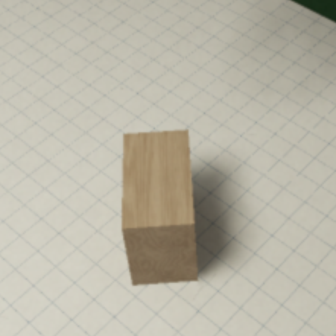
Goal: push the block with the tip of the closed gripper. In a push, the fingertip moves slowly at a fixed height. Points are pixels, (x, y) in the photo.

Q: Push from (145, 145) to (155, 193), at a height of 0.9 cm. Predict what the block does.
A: It slides along with almost no turn.
